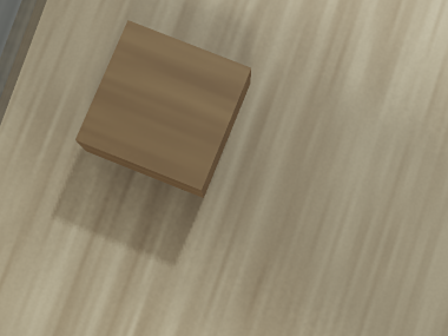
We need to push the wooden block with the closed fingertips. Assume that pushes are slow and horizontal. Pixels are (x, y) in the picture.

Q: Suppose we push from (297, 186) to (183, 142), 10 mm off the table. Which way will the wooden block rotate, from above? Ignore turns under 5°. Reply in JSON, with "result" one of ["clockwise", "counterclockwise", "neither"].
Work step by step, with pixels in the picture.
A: In the picture, it goes mostly left.
The center of mass is at (166, 110).
The push's line passes below the center of mass.
Pushing left, below the center of mass, turns it clockwise.
Answer: {"result": "clockwise"}
